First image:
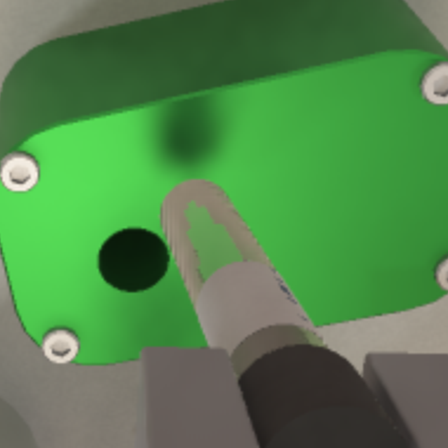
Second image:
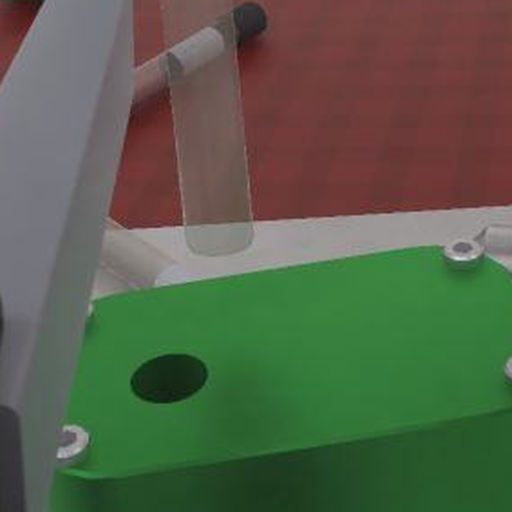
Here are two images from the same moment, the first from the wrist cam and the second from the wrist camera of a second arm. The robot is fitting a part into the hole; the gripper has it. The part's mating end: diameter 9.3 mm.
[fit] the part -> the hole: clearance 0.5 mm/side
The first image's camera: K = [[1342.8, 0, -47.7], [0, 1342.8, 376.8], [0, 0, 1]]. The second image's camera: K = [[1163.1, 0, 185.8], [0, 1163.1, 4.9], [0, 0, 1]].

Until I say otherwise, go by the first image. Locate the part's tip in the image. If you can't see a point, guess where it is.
(194, 212)
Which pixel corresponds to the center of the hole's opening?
(133, 260)
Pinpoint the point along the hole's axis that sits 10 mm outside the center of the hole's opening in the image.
(137, 292)
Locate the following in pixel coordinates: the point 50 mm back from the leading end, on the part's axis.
(258, 333)
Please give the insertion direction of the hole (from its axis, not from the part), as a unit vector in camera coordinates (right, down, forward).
[0.06, -0.51, 0.86]
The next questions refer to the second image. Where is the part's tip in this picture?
(220, 245)
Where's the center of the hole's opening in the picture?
(169, 377)
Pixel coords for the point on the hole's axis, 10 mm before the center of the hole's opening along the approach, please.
(157, 312)
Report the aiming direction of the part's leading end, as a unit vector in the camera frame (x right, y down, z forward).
[0.10, 0.98, 0.15]
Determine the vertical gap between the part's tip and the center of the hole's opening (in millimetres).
11.8 mm
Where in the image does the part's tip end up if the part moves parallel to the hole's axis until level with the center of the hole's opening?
(231, 319)
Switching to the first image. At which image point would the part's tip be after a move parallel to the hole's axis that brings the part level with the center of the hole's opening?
(186, 177)
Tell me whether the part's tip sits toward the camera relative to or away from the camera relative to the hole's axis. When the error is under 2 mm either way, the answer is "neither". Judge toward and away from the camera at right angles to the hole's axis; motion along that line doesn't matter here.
toward
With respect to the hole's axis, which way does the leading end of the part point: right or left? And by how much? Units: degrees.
left, 2.9°
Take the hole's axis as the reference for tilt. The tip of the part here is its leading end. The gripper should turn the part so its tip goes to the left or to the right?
So the tip goes to the right.
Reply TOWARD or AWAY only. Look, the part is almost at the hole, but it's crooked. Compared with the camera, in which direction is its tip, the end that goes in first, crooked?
AWAY
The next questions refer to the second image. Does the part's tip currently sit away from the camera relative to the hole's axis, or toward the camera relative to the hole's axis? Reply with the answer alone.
away
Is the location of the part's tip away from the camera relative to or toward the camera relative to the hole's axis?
away
